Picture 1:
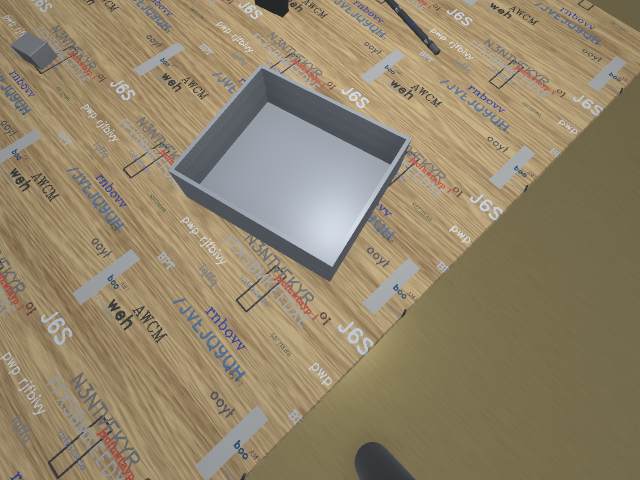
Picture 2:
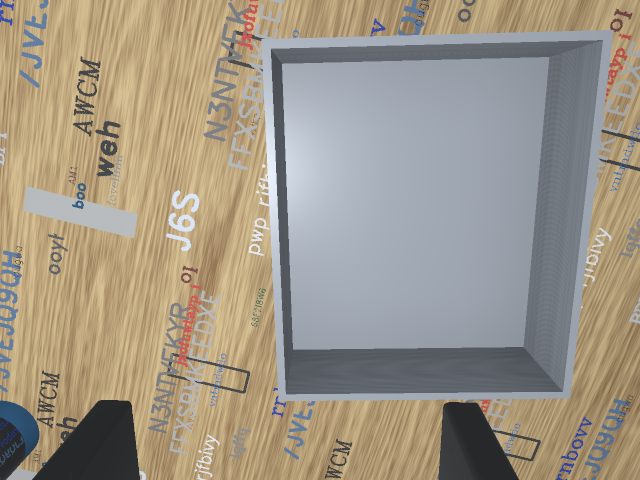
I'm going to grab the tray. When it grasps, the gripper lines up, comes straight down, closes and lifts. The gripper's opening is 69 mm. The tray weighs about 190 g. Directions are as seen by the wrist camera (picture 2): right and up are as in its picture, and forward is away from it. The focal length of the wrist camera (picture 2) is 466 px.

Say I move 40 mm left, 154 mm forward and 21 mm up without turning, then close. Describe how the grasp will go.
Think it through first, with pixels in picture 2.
Open fingertips: (172, 284) and (296, 285)
Their height above the table: 26 mm
Way in: clear.
The fingers overlap it by 27 mm from their tips.
Width at the pads: 4 mm
Once gripped, the pads press on it head-on.
Weight: about 190 g
Center of mass: (415, 220), 81 mm horizontally from the middle of where it's gripped
The pads can hold that.
Answer: It's held firmly, and lifts cleanly.
